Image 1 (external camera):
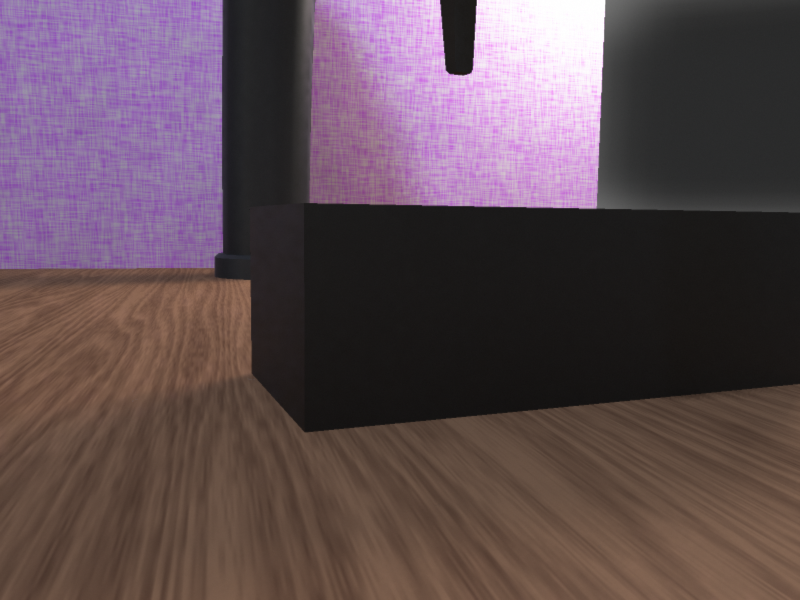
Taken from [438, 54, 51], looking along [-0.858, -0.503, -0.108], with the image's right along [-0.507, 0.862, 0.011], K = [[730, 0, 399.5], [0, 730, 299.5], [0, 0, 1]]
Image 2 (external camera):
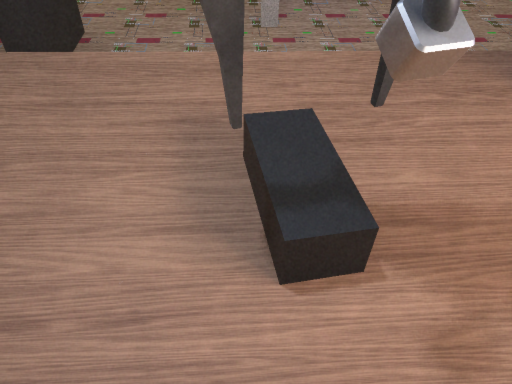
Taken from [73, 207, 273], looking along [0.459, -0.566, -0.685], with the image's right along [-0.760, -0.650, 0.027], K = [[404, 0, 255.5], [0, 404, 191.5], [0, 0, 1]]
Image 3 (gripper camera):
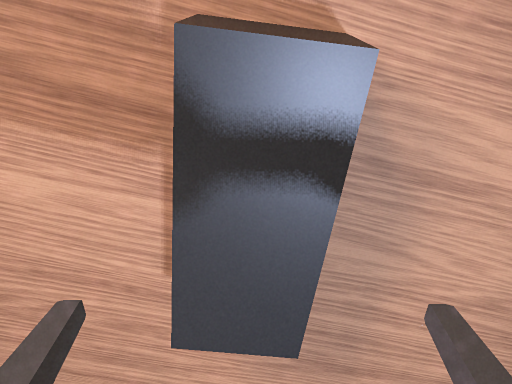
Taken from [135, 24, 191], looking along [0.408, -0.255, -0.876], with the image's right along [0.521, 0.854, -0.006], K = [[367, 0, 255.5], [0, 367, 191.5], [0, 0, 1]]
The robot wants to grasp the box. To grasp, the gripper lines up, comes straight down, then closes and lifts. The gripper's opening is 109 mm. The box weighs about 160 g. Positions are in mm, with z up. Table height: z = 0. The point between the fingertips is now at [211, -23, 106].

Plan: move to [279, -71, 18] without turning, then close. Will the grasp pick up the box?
Yes.

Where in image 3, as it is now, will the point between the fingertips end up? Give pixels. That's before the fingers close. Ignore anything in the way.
[248, 298]

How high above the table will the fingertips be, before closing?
18 mm

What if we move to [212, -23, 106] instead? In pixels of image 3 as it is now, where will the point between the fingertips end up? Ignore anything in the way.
[257, 312]

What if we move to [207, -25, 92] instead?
[245, 272]
